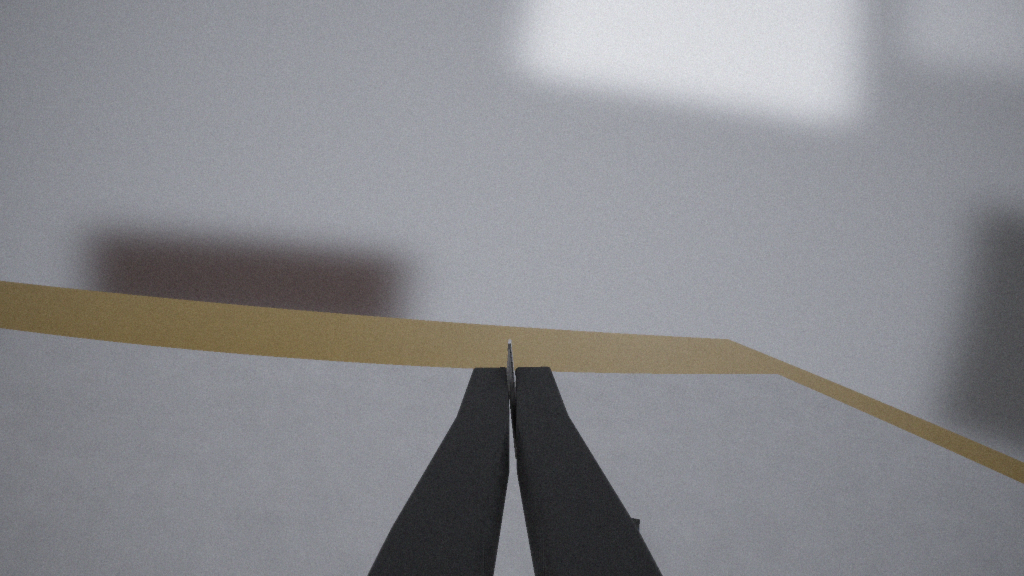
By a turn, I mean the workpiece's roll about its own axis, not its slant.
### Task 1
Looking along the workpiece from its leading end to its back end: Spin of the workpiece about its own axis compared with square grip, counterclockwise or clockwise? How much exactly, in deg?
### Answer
5° clockwise

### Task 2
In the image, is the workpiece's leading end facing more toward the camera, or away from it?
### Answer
away
